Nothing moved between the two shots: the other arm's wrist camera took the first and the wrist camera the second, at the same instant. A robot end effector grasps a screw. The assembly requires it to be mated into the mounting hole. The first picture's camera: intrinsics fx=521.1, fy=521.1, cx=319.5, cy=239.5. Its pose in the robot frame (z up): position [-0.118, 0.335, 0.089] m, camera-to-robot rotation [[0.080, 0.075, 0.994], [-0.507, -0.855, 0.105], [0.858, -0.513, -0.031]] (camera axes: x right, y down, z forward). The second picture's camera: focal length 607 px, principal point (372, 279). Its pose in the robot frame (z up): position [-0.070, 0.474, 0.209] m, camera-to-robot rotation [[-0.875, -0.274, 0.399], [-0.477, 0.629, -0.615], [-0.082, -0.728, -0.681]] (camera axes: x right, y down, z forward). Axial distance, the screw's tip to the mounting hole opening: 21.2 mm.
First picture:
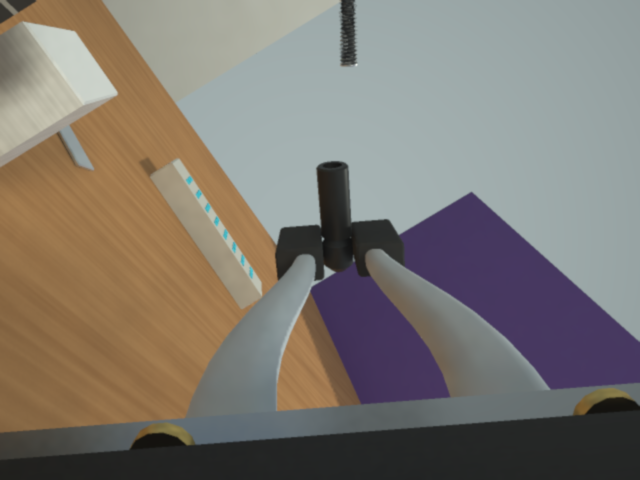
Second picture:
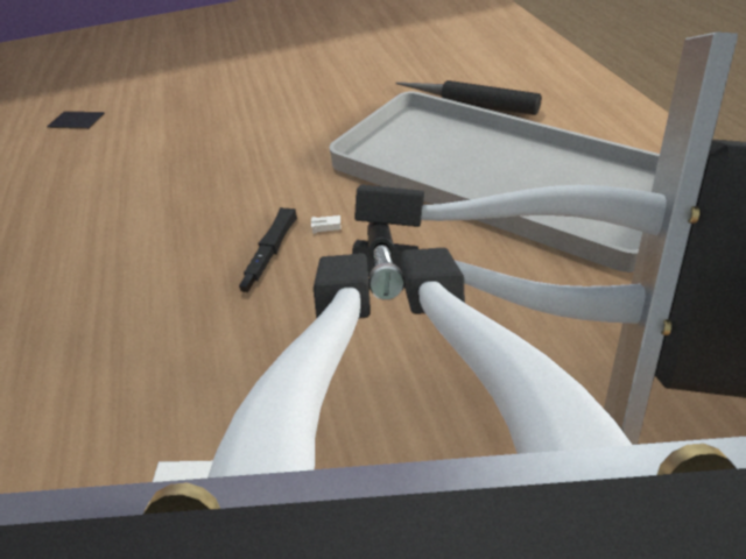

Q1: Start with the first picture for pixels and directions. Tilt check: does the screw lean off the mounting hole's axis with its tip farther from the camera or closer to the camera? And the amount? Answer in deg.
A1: 1° closer
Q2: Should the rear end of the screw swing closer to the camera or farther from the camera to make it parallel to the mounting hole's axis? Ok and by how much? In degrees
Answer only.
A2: 1° closer
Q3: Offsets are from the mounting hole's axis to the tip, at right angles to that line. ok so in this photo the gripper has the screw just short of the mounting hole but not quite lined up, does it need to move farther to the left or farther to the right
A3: farther to the left
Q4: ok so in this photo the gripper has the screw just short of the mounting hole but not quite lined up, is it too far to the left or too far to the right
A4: too far to the right
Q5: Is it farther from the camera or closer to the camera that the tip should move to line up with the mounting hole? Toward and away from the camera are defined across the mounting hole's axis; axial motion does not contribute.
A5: Closer
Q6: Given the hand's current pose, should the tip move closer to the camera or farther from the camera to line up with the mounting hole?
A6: Closer
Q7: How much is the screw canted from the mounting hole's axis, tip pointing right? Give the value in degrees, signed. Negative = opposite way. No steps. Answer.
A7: -2
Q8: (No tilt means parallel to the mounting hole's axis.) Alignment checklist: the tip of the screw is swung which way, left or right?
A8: left
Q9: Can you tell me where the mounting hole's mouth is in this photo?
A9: (332, 165)
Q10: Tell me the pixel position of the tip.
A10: (349, 65)
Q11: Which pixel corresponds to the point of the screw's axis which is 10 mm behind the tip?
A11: (347, 14)
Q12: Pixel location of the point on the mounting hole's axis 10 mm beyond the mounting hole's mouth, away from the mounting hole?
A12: (329, 121)
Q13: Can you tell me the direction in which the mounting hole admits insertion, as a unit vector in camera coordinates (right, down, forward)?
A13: [0.07, 0.90, 0.42]
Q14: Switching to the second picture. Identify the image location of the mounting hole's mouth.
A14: (381, 249)
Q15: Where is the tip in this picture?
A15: (381, 253)
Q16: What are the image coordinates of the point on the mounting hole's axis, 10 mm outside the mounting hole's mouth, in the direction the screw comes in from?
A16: (383, 259)
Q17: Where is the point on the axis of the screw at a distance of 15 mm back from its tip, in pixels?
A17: (384, 269)
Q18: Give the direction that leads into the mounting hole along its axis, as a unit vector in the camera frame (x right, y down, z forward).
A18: [-0.03, -0.32, 0.95]
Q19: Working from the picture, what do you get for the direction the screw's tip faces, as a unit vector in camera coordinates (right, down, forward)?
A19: [-0.03, -0.29, 0.96]
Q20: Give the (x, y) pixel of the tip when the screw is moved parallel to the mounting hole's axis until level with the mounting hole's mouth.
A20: (378, 232)
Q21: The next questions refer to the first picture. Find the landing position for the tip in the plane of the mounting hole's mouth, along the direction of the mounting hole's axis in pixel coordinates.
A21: (353, 161)
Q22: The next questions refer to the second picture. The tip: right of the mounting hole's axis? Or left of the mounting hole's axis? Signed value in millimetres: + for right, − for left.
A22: -0.2
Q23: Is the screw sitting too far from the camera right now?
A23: No
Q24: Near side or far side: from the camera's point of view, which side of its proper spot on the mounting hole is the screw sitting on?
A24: Near side
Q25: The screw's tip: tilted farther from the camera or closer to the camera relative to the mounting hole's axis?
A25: Farther
